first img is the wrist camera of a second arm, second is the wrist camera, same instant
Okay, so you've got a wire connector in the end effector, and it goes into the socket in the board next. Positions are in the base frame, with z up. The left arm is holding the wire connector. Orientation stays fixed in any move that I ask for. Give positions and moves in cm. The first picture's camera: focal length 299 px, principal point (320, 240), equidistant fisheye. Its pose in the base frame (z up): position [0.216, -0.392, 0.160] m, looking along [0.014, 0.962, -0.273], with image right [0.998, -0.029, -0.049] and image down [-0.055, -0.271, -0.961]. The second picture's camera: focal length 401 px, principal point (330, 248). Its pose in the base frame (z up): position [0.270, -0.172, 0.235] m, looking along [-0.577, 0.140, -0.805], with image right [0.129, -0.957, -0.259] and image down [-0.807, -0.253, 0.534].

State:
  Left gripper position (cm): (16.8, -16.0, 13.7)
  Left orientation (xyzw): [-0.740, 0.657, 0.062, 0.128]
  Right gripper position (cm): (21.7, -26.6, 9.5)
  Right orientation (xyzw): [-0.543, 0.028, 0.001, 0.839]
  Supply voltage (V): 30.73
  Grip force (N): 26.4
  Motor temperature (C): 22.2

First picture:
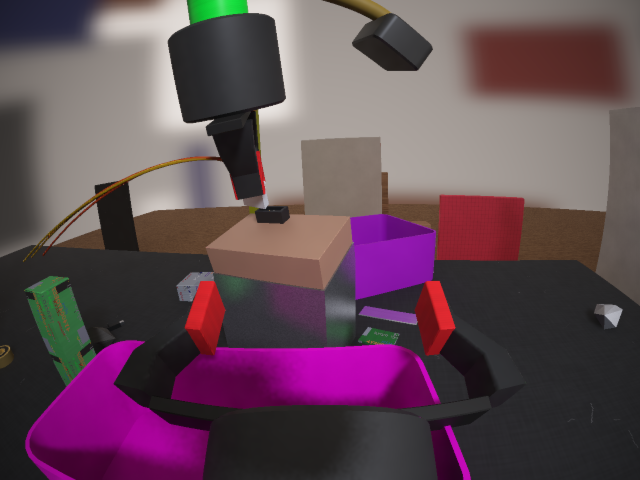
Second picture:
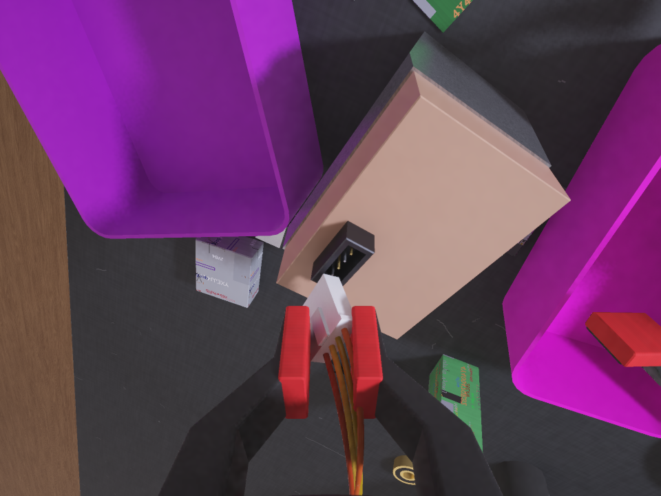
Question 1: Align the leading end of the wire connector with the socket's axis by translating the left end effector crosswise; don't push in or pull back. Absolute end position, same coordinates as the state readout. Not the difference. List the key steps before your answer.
Now at (16.8, -16.0, 13.7)
Move by (1.3, -0.7, 0.0)
x: 16.8 + 1.3 = 18.1
y: -16.0 - 0.7 = -16.7
z: 13.7 + 0.0 = 13.7
Answer: (18.1, -16.7, 13.7)
